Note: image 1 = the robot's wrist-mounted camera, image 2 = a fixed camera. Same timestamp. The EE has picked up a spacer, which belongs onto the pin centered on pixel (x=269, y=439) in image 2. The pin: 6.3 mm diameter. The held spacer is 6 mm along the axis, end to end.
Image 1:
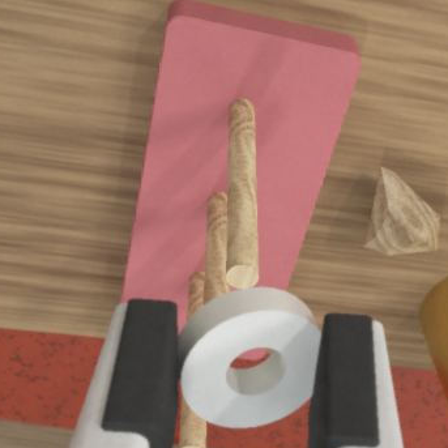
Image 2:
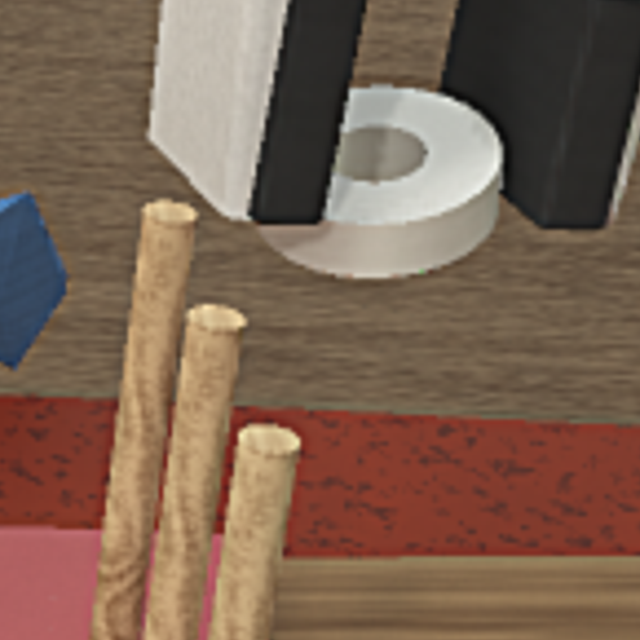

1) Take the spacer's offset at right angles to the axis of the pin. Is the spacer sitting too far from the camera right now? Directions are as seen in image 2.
No
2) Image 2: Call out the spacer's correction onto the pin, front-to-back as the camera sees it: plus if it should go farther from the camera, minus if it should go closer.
+14 mm
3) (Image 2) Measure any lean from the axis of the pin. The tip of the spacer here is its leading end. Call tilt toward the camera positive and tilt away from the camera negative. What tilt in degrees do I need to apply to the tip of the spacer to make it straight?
+13°
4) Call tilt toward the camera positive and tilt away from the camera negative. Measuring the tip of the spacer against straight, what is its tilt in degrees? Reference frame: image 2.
-13°
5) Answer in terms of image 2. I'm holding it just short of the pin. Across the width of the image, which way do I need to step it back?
To the left.
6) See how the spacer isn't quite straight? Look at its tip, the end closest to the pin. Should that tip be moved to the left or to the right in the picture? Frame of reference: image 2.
Left
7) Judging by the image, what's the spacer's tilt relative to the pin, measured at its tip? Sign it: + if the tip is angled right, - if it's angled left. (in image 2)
8°
